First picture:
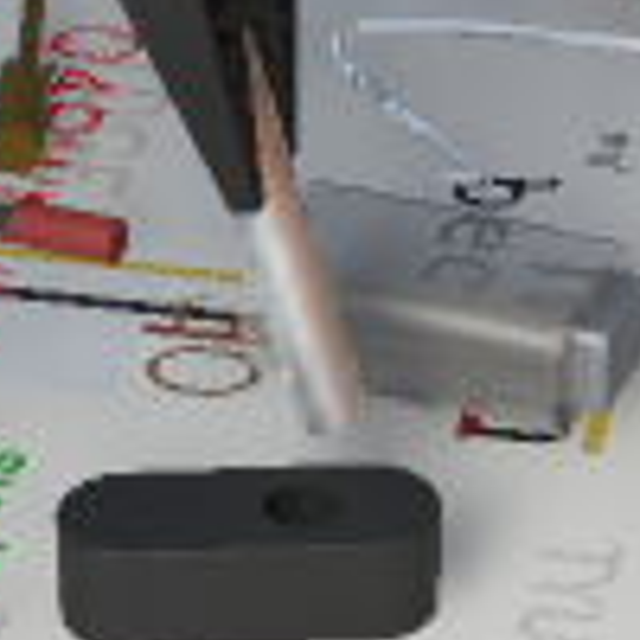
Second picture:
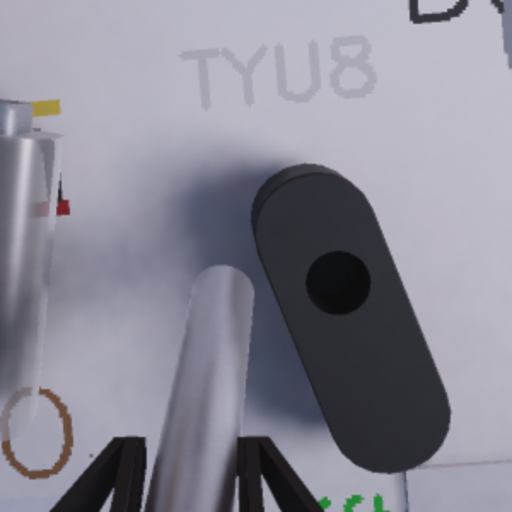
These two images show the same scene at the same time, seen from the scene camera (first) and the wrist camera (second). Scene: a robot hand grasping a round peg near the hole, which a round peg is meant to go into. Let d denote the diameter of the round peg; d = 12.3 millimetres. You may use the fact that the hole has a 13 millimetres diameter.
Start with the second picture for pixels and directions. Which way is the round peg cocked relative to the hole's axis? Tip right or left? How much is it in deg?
right, 5°

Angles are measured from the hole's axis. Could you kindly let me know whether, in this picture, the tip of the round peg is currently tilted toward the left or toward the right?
The tip is tilted toward the right.

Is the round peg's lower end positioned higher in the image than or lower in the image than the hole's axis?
lower

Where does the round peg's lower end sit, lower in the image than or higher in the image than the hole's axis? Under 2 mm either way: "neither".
neither

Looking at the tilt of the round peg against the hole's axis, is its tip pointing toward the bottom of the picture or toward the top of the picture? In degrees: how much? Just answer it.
up, 19°
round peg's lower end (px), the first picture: (335, 418)
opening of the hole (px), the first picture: (302, 505)
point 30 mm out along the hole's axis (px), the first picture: (302, 351)
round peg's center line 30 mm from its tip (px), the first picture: (284, 258)
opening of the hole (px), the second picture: (338, 283)
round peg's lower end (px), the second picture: (223, 292)
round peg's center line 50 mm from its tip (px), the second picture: (192, 486)
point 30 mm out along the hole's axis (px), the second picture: (363, 325)
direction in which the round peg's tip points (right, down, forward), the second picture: [0.12, -0.37, 0.92]
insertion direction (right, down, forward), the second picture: [0.03, -0.04, 1.00]
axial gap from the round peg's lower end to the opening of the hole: 3.0 mm
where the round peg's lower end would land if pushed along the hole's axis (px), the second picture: (223, 288)
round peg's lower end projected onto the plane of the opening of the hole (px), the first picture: (335, 433)

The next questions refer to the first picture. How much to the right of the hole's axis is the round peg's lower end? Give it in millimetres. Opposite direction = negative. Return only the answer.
5.6

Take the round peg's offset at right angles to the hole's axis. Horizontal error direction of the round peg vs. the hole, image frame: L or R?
R
